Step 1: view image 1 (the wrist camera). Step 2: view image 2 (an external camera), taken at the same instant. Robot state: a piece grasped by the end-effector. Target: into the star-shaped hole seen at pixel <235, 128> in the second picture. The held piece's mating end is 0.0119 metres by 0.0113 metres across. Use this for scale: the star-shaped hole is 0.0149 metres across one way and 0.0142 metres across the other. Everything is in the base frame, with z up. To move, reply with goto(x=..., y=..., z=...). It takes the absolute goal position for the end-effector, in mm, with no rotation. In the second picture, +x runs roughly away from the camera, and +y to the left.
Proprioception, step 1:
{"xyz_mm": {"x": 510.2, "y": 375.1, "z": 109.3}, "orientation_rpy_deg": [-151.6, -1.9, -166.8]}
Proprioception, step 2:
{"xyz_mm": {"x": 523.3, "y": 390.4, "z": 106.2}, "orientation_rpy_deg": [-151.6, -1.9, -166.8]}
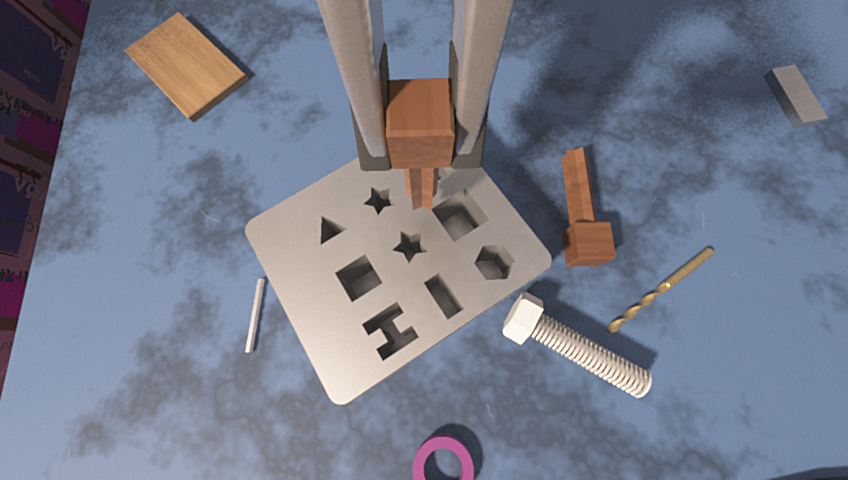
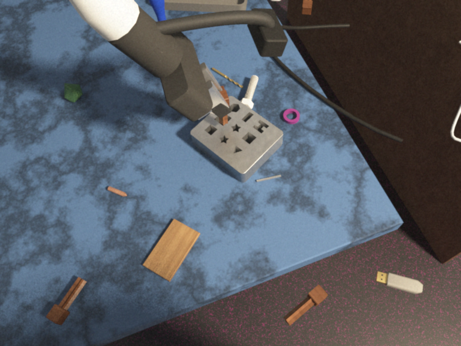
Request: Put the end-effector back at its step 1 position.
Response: goto(x=510.2, y=375.1, z=109.3)

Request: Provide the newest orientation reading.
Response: [-151.6, -1.9, -166.8]

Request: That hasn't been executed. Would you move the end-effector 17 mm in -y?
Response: goto(x=523.3, y=373.4, z=106.2)
